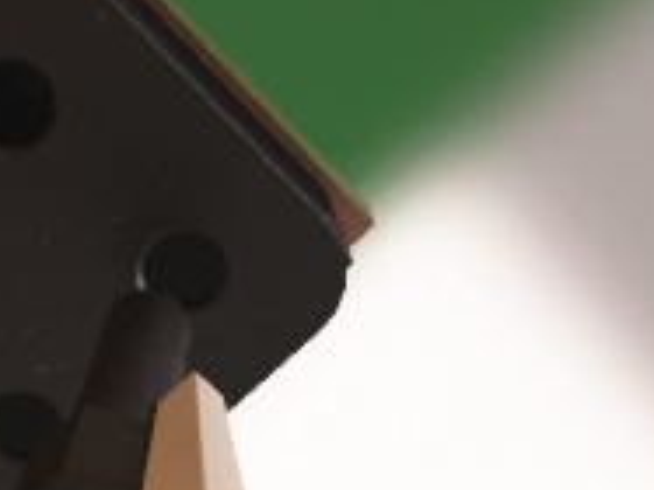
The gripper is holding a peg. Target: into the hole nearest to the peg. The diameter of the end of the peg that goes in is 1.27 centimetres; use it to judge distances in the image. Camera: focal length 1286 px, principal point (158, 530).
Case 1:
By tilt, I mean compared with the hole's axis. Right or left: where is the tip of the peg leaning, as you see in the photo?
right
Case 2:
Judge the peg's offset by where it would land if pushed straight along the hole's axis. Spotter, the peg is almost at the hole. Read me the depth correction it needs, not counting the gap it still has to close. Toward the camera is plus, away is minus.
+3.5 mm
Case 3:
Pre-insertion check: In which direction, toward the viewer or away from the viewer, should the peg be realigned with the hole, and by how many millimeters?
Toward the viewer, 3.5 mm
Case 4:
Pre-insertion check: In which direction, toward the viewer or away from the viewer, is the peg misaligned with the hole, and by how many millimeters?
Away from the viewer, 3.5 mm
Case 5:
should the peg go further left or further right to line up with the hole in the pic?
further right
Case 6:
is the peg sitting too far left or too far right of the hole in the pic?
too far left
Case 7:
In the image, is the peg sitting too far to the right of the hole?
No
